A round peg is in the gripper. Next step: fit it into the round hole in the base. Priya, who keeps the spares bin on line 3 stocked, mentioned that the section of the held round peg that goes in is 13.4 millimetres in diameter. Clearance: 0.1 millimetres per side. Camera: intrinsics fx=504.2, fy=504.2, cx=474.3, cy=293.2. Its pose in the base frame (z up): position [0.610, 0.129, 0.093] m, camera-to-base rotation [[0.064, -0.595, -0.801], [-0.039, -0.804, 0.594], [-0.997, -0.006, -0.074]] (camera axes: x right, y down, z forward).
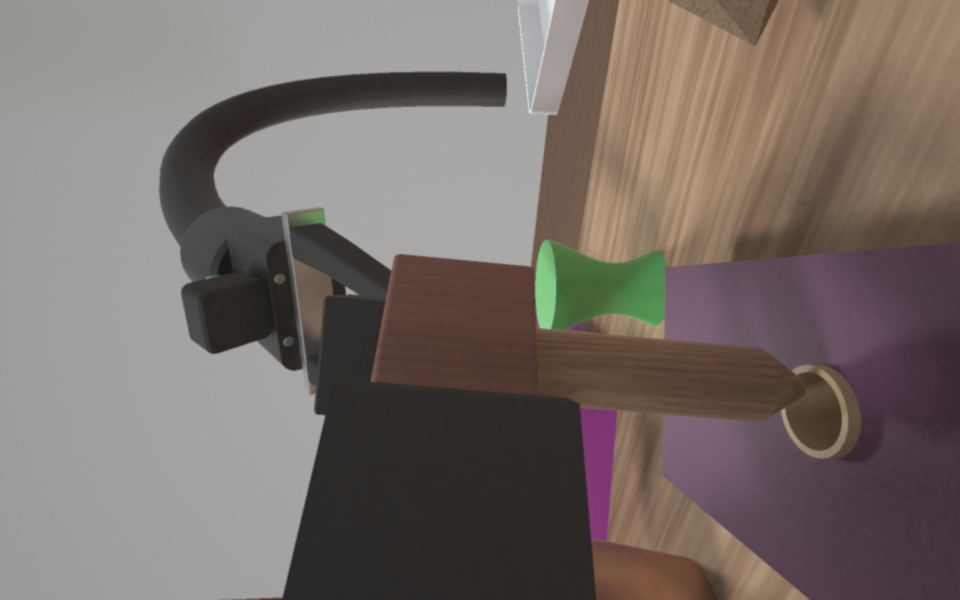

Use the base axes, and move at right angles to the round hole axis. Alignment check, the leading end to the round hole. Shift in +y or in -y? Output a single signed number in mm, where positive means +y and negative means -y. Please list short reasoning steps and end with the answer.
Move down in the image ≈ 4.0 mm, along [-0.41, -0.91, 0.00]
Move away from the camera ≈ -2.0 mm, along [-0.91, 0.41, 0.00]
y: 4.0 × -0.91 + -2.0 × 0.41 = -4.5 mm
Answer: -4.5
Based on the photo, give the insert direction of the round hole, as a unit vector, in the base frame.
[0.00, 0.00, -1.00]
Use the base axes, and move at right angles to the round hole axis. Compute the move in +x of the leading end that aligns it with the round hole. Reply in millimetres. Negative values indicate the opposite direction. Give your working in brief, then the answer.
Move down in the image ≈ 4.0 mm, along [-0.41, -0.91, 0.00]
Move away from the camera ≈ -2.0 mm, along [-0.91, 0.41, 0.00]
x: 4.0 × -0.41 + -2.0 × -0.91 = 0.2 mm
Answer: 0.2
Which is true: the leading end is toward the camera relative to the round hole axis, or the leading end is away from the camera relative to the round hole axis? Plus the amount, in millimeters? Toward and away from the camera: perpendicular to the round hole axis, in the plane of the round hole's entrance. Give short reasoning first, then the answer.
Leading end at [798, 387], round hole at [811, 410]
Gap along the axis ≈ 0.3 mm
Pushed straight in, it lands at [799, 387]
Its miss has a component of 8.0 px away from the camera
Scale that way ≈ 3.95 px/mm
Offset = 8.0 / 3.95 = 2.0 mm
Answer: away, 2.0 mm
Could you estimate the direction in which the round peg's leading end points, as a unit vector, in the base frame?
[-0.03, -0.08, -1.00]
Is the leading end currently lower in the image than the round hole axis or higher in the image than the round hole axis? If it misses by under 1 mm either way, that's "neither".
higher
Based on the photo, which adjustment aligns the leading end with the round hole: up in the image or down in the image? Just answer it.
down
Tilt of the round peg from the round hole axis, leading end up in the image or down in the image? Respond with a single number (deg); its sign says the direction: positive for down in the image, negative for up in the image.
5
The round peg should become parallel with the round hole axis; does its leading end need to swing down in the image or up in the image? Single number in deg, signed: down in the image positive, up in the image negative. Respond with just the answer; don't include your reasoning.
-5
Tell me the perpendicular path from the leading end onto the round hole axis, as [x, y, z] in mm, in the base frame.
[0.2, -4.5, 0.0]
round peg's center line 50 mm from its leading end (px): [528, 364]
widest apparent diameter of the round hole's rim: 81 px
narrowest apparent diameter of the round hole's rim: 54 px
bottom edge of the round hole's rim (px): [817, 450]
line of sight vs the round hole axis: 53°
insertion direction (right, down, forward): [1.00, 0.01, 0.07]
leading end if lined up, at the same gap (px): [809, 410]
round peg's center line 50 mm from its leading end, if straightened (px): [528, 390]
